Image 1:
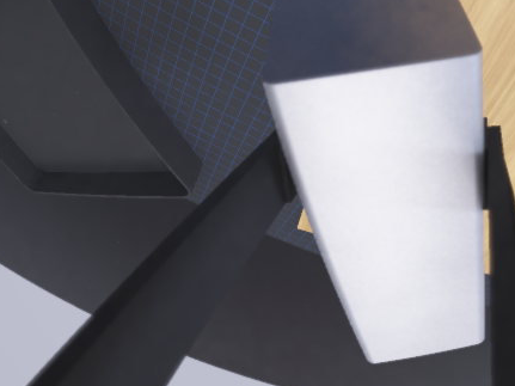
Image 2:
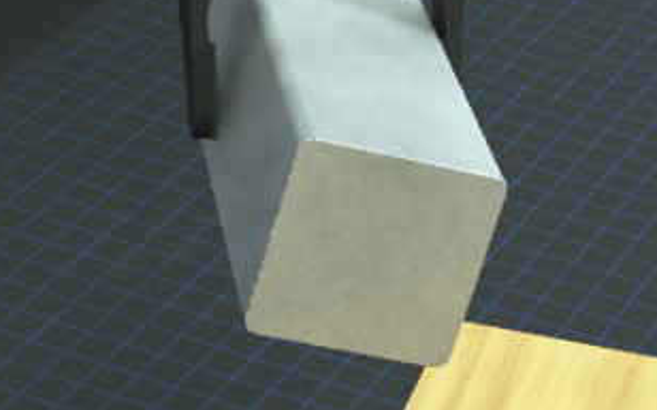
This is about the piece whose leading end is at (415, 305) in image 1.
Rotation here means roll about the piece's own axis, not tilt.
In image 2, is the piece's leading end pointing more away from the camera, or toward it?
Toward

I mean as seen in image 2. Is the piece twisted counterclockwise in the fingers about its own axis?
No

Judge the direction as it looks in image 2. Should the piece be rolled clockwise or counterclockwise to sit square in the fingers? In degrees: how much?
Counterclockwise, 14.9°
